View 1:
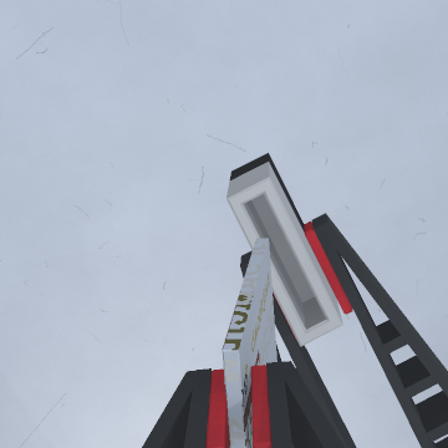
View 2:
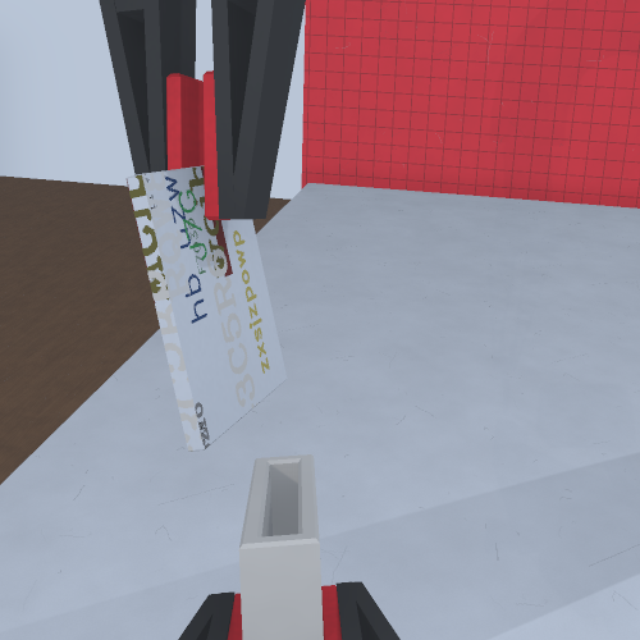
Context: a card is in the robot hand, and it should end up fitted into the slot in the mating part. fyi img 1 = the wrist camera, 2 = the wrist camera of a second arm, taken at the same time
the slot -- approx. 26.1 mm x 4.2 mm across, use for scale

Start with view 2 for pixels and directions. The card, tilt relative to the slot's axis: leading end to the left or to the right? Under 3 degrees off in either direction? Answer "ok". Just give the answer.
right

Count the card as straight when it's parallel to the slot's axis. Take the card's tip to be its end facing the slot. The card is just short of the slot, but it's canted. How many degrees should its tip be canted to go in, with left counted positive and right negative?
+10°

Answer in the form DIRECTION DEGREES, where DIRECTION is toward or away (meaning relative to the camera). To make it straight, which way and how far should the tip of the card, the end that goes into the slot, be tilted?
toward 3

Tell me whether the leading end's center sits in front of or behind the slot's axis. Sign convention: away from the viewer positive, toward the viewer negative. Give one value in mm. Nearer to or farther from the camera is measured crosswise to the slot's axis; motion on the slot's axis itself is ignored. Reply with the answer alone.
-1.2

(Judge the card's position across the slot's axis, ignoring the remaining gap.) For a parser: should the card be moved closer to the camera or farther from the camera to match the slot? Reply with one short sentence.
It should be moved farther from the camera.

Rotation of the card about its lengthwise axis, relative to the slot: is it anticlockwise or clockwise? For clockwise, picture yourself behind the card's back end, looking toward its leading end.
clockwise

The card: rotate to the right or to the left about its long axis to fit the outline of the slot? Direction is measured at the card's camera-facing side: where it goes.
right

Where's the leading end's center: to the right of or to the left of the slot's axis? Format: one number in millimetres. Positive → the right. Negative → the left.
-4.5

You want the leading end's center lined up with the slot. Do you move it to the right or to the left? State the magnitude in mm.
right, 4.5 mm
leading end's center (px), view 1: (267, 305)
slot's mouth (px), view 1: (285, 262)
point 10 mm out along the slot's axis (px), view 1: (286, 283)
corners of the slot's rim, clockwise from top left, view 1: (243, 204), (263, 194), (326, 320), (306, 330)
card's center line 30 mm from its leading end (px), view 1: (239, 428)
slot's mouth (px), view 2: (282, 492)
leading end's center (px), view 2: (243, 412)
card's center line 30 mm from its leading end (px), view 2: (192, 183)
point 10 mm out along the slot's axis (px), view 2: (279, 415)
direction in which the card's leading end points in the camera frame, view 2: [0.20, 0.98, 0.06]
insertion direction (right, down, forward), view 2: [0.04, 1.00, -0.01]
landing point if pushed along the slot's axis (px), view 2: (247, 498)
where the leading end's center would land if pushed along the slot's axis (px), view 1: (267, 280)
